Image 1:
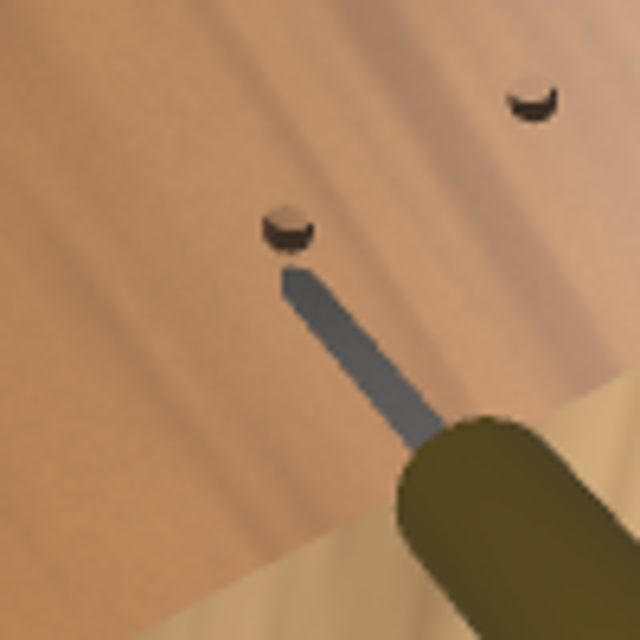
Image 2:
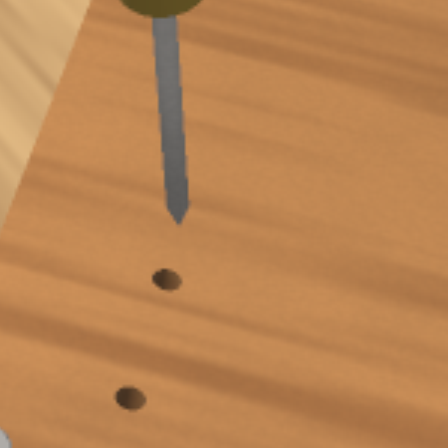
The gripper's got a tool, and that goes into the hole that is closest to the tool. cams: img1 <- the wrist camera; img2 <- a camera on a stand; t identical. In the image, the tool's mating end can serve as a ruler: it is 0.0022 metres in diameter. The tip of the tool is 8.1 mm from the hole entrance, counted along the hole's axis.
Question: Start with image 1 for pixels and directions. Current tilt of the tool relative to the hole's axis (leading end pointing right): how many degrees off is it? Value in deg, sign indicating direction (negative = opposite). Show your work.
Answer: Leading end at [285, 269]
50 mm back along its center line: [564, 597]
If it were straight, that would be at [242, 624]
The difference has a component of 317.2 px right
At about 23.62 px/mm, that's 317.2 / 23.62 = 13.4 mm
Its back end leans asin(13.4 / 50) = 16° that way, so its leading end points left
Final answer: -16
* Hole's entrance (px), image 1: [287, 230]
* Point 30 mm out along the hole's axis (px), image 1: [266, 405]
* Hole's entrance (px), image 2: [167, 279]
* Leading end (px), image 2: [179, 223]
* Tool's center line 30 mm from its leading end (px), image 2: [165, 33]
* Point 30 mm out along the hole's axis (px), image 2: [212, 51]
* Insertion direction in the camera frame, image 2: [-0.05, 0.78, 0.62]
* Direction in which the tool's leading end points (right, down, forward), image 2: [0.15, 0.64, 0.75]
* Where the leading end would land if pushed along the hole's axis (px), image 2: [167, 281]
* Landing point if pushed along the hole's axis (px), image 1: [290, 227]

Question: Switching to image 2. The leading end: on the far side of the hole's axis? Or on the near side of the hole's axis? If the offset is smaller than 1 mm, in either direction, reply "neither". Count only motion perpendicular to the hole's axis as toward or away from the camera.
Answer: neither

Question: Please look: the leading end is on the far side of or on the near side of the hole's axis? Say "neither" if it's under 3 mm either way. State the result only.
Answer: neither
